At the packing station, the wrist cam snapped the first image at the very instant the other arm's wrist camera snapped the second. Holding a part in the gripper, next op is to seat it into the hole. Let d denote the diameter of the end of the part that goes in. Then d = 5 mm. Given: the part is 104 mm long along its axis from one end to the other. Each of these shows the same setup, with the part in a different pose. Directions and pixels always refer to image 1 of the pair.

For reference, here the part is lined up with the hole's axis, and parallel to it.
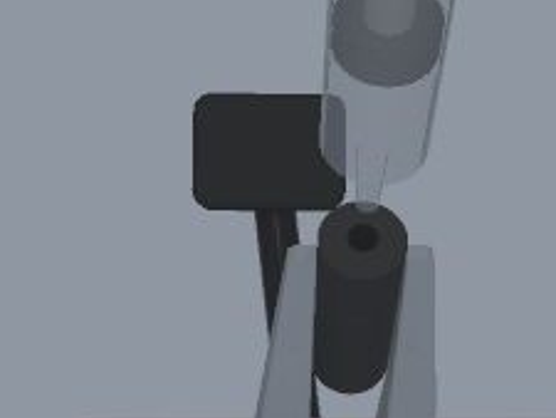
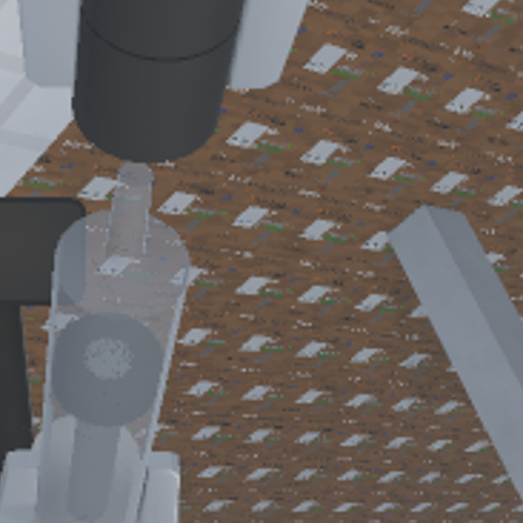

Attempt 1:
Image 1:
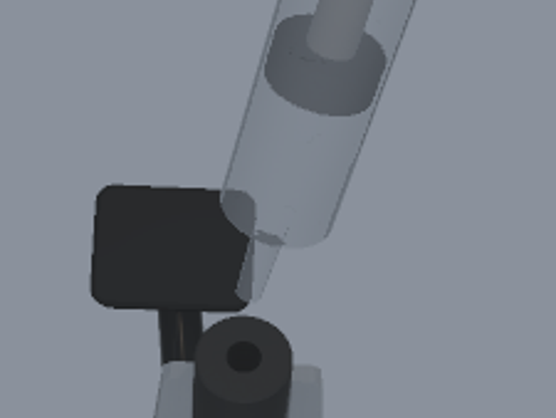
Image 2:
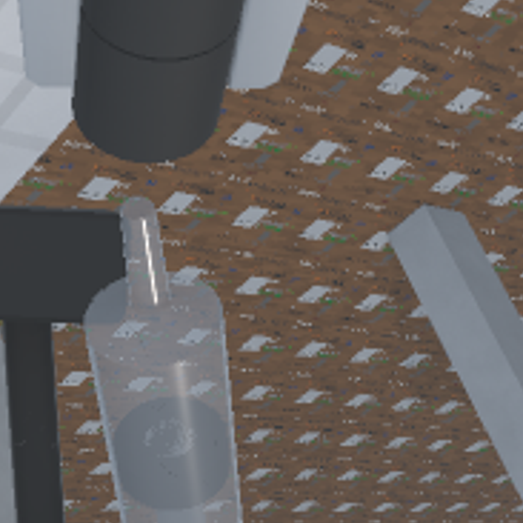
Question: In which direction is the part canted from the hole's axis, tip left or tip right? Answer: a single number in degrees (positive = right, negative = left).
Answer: -10
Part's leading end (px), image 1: [248, 293]
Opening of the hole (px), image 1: [243, 356]
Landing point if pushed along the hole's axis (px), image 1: [245, 336]

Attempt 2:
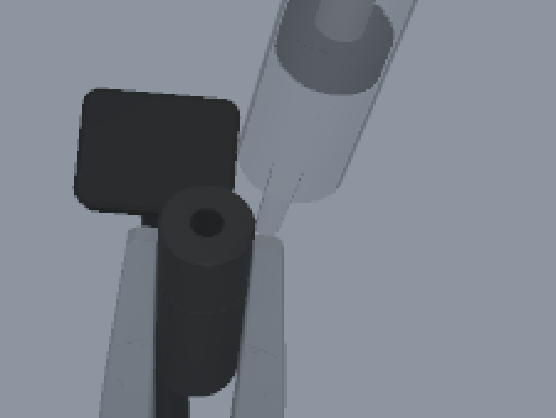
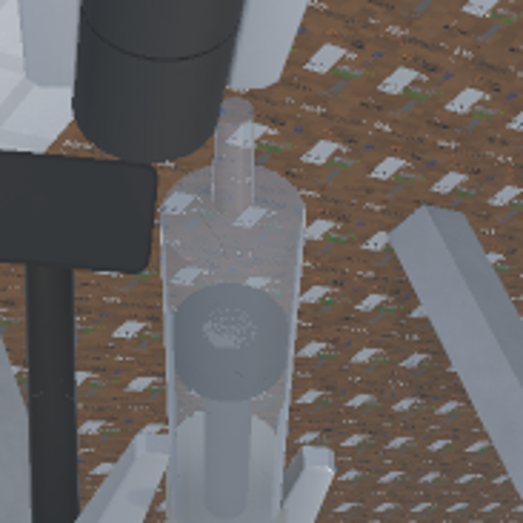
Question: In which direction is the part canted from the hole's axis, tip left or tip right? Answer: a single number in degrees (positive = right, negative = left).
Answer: -7
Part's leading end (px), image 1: [266, 226]
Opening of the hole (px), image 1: [207, 222]
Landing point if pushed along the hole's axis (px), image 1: [266, 228]

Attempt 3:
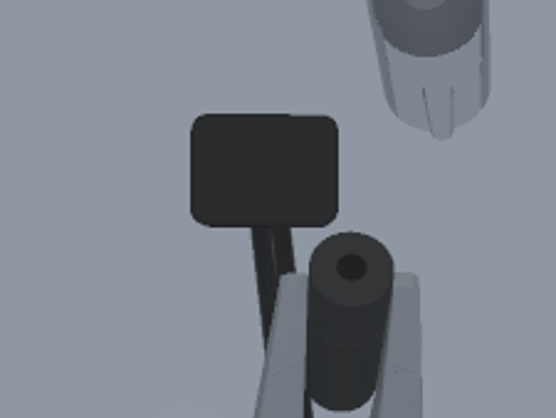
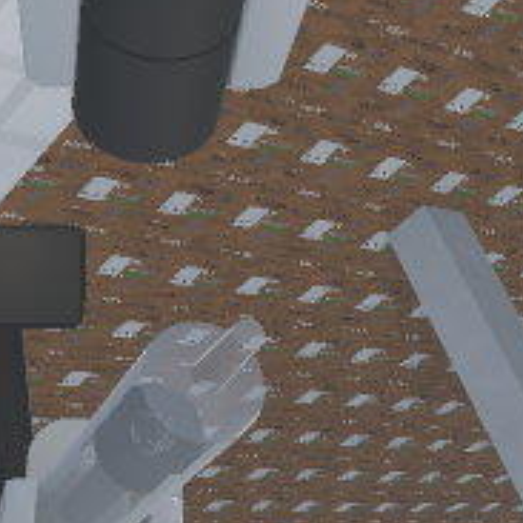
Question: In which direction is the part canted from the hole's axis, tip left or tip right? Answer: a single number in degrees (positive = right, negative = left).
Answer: 8
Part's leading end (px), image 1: [441, 130]
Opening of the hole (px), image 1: [351, 267]
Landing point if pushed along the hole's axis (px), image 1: [425, 214]
